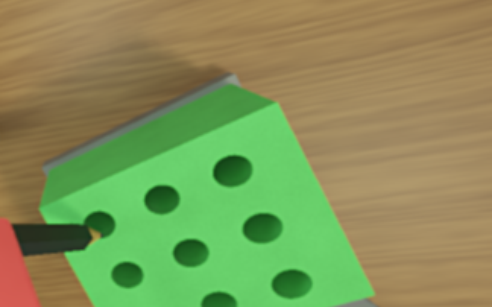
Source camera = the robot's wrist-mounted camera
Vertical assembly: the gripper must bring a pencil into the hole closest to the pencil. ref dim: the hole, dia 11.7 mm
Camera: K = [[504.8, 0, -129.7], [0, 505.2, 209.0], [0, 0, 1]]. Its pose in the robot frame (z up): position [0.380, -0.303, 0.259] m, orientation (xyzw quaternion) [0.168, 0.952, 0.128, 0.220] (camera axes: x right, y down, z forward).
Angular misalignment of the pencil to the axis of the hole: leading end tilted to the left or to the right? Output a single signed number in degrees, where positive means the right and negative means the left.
+21
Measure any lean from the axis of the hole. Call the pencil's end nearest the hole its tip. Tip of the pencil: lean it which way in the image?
Left
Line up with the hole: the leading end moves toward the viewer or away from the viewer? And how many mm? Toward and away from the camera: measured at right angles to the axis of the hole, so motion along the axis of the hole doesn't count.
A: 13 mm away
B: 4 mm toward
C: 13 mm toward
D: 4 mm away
B
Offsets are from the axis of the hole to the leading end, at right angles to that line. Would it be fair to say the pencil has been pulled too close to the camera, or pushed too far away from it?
pushed
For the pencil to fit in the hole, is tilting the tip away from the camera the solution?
No
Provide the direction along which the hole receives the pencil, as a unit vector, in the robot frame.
[0.00, 0.00, -1.00]
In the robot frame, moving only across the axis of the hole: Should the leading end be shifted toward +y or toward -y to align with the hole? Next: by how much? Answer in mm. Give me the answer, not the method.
4 mm -y
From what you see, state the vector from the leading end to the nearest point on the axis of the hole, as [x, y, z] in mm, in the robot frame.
[-0.3, -3.9, 0.0]
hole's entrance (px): (99, 224)
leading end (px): (101, 235)
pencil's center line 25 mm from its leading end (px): (73, 236)
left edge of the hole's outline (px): (83, 225)
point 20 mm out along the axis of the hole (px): (100, 244)
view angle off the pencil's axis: 21°
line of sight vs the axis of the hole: 20°
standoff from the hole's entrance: 1 mm
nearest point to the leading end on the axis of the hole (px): (99, 226)
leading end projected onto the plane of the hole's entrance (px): (101, 234)
